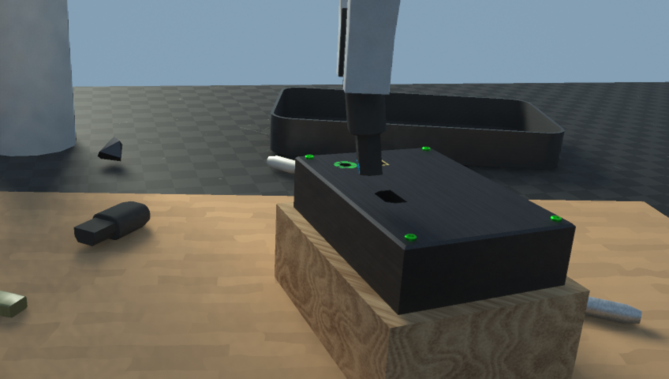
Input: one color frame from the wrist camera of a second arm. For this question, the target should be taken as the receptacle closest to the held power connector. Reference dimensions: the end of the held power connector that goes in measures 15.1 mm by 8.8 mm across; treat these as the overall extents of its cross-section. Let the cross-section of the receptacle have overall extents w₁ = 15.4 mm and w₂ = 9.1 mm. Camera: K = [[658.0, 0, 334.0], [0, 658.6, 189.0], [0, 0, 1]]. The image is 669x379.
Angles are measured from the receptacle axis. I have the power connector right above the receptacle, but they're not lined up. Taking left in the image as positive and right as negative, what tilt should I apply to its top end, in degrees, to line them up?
-8°

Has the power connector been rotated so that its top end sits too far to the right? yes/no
no

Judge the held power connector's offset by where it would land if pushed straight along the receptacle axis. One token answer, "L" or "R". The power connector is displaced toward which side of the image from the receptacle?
L

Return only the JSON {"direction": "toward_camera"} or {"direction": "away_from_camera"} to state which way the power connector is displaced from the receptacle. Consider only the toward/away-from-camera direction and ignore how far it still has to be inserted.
{"direction": "toward_camera"}

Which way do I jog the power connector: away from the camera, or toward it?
away
